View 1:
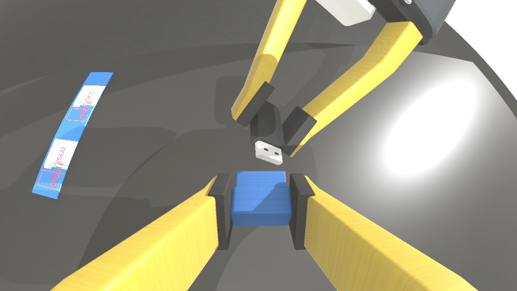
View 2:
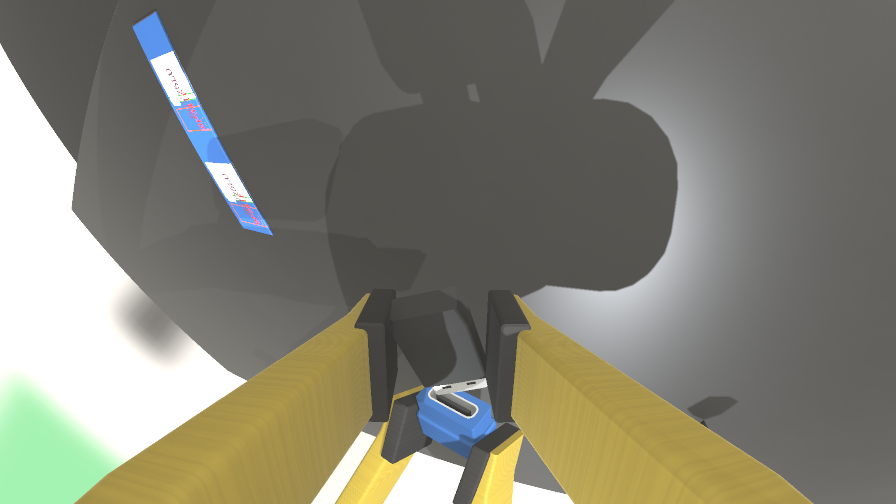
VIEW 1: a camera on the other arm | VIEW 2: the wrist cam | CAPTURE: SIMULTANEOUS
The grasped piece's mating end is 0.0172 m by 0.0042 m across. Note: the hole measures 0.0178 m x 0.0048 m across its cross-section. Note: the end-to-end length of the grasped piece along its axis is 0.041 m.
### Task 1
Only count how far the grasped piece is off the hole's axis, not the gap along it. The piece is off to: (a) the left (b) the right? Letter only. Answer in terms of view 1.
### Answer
b
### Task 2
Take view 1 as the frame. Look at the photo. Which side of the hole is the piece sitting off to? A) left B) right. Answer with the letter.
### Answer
B
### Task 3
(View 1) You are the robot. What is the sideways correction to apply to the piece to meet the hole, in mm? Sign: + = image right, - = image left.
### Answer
-4.9 mm
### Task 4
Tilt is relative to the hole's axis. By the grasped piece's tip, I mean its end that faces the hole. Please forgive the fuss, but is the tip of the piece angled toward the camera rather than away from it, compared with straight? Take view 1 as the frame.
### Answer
No
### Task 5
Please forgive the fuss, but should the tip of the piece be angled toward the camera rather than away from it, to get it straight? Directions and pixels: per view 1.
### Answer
Yes
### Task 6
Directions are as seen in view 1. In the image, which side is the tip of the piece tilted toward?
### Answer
Right
